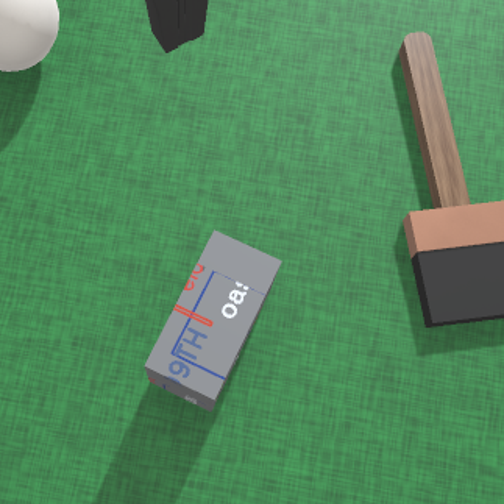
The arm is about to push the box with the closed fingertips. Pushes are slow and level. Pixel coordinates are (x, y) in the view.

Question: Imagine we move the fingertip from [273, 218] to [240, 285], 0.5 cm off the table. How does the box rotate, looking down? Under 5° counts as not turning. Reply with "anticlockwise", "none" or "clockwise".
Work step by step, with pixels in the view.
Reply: In the view, it goes mostly down.
The center of mass is at [212, 324]. Projected to the push's height, it's at [211, 333].
The push's line passes through the center of mass.
Pushing down, through the center of mass, slides it with almost no turn.
Answer: none
